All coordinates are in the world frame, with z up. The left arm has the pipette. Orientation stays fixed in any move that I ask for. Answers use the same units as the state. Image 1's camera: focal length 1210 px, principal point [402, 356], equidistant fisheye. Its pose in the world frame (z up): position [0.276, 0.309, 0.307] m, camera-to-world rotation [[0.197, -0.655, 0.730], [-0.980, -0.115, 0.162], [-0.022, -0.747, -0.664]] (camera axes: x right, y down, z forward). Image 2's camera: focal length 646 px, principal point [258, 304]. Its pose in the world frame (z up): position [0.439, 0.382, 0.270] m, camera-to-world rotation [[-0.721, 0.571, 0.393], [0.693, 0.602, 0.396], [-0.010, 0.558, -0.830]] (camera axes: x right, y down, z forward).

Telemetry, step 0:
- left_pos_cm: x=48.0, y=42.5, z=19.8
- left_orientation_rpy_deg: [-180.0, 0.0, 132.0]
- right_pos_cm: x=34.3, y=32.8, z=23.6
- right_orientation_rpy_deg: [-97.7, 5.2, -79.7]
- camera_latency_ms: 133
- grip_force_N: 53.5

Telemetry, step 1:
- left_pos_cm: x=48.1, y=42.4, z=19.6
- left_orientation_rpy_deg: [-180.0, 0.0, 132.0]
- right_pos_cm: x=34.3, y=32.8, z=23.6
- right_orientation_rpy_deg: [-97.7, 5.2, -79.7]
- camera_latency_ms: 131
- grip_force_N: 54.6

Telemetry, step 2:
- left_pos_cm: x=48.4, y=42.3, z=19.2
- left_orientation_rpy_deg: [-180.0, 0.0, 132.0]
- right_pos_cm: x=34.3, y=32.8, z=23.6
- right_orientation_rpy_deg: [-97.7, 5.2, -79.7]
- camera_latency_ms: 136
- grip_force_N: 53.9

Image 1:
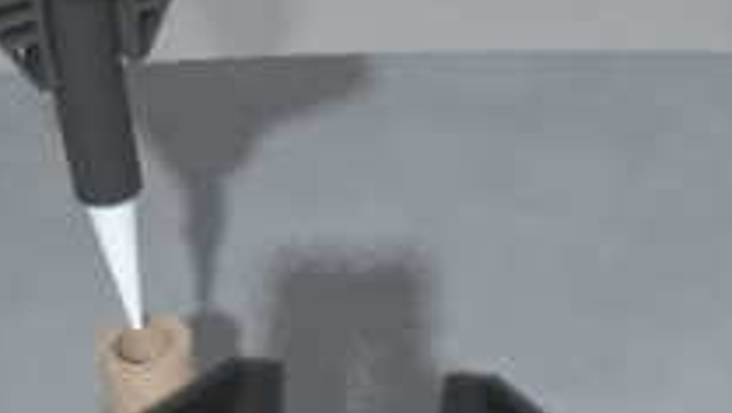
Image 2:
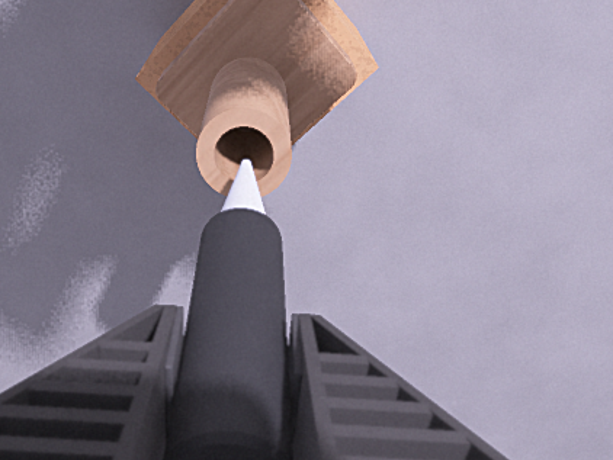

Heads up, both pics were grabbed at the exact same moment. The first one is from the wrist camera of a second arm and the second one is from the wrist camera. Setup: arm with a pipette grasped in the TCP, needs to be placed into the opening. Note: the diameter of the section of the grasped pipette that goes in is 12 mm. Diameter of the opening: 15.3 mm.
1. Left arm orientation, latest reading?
[-180.0, 0.0, 132.0]
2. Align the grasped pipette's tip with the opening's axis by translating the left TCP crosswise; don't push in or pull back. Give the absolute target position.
x=48.5, y=42.3, z=19.2
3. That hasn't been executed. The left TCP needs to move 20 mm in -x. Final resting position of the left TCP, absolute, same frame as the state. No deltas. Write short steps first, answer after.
Now at x=48.4, y=42.3, z=19.2
Move by x=-2.0, y=0.0, z=0.0
x: 48.4 - 2.0 = 46.4
y: 42.3 + 0.0 = 42.3
z: 19.2 + 0.0 = 19.2
=> x=46.4, y=42.3, z=19.2
